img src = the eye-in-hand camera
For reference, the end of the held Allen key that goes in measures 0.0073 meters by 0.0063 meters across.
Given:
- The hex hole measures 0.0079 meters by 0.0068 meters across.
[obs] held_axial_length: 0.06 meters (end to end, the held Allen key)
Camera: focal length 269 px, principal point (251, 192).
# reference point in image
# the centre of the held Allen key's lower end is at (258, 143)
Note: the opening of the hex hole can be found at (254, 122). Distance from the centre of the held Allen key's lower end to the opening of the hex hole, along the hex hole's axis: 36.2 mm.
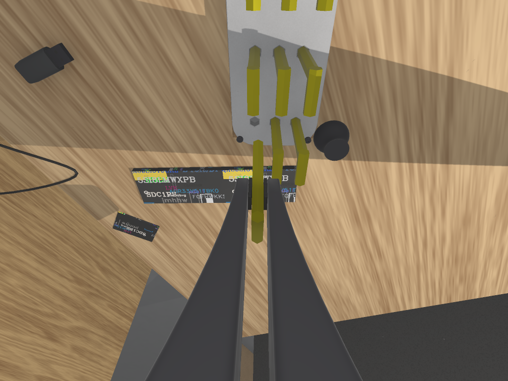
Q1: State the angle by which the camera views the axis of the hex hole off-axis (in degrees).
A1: 25 deg
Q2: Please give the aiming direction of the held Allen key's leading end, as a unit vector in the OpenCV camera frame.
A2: [0.02, -0.81, 0.59]
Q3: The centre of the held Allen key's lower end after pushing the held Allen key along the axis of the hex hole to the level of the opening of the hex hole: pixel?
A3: (258, 119)
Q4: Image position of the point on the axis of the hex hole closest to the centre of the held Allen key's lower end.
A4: (253, 146)
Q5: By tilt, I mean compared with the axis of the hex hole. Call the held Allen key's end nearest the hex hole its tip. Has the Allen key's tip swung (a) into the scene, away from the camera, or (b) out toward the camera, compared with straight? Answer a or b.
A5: b
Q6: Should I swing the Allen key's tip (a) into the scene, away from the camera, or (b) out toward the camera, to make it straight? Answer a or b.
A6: a
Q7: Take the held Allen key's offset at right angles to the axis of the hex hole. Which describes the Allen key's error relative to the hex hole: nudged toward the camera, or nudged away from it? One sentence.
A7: It's nudged toward the camera.
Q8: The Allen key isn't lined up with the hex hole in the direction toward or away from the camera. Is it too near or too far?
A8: Too near
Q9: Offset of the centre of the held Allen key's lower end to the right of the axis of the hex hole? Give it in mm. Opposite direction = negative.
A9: 2.9
